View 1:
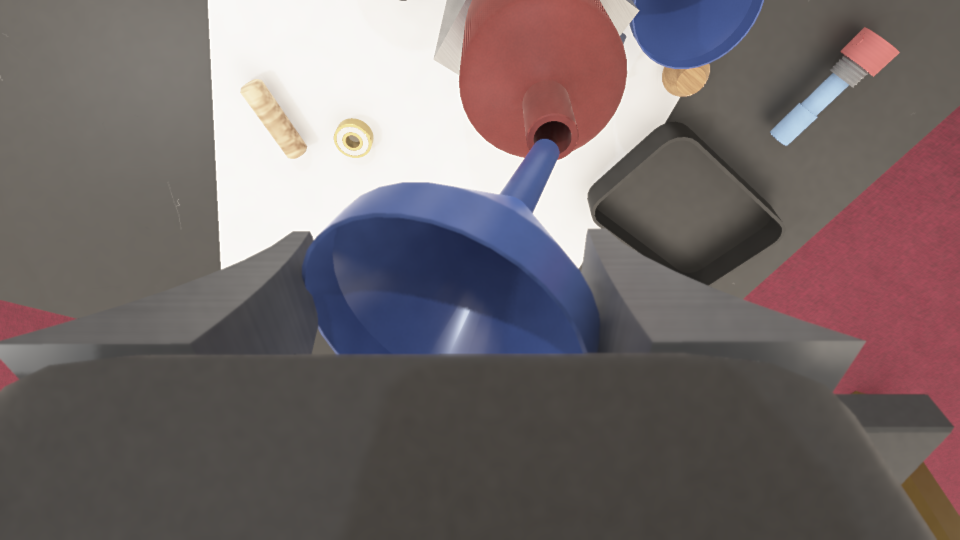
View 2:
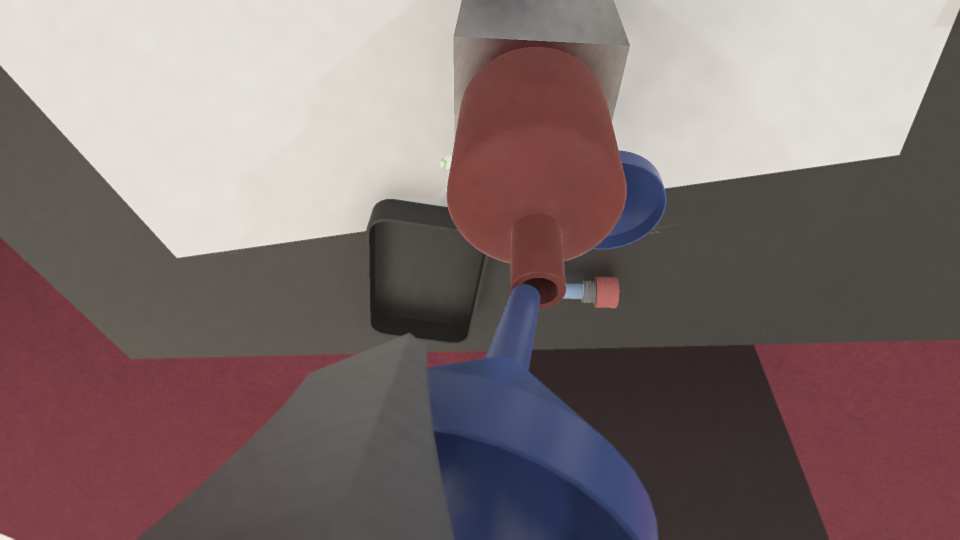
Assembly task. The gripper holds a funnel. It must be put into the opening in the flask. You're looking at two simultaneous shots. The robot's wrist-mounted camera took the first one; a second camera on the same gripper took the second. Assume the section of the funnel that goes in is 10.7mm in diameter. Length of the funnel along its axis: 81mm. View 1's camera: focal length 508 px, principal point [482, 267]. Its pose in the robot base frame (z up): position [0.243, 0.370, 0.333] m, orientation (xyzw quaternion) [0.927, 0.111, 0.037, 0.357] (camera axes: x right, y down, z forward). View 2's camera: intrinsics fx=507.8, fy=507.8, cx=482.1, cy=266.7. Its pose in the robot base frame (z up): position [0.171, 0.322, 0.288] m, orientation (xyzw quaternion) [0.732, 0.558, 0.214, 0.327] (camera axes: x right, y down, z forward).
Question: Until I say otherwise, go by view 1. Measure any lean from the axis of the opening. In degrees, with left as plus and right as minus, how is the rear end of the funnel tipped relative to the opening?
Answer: +19°

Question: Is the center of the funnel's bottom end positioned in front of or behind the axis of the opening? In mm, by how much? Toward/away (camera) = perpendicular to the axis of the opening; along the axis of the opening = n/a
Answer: behind, 2.5 mm

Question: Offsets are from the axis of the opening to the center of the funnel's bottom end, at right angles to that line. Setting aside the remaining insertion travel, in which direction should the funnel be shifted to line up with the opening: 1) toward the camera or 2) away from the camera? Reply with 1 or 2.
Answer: 1

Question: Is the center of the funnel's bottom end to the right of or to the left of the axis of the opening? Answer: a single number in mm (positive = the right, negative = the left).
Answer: -2.7

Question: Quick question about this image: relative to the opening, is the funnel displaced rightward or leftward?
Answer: It's displaced leftward.

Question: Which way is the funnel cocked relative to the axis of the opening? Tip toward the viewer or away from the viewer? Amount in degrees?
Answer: away, 5°

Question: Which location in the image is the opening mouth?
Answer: [552, 138]

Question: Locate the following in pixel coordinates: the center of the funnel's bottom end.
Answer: [545, 151]

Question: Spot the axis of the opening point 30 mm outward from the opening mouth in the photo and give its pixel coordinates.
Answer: [563, 193]

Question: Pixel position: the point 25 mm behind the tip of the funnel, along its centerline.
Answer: [521, 194]

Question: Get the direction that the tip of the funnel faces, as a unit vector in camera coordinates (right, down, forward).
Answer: [0.35, -0.62, 0.70]

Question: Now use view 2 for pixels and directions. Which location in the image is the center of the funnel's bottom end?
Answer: [525, 297]

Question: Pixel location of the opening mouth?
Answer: [538, 291]

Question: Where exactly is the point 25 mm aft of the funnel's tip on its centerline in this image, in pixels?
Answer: [510, 349]

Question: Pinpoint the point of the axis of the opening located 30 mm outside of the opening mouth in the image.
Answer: [541, 382]

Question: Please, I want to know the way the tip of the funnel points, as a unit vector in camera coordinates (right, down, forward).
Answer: [0.22, -0.46, 0.86]

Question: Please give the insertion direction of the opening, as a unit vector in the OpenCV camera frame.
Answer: [0.05, -0.72, 0.69]

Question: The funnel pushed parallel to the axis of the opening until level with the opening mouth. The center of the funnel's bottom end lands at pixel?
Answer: [525, 290]

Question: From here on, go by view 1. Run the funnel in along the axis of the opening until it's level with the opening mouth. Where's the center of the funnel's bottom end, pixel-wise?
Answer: [545, 147]

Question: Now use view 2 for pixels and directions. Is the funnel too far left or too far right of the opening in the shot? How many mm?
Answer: Left, 3.7 mm

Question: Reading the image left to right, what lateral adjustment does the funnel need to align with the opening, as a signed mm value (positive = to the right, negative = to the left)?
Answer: +3.7 mm

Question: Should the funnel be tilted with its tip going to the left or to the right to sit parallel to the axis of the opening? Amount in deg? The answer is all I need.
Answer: left, 8°

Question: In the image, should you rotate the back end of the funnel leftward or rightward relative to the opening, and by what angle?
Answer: Rightward, 8°
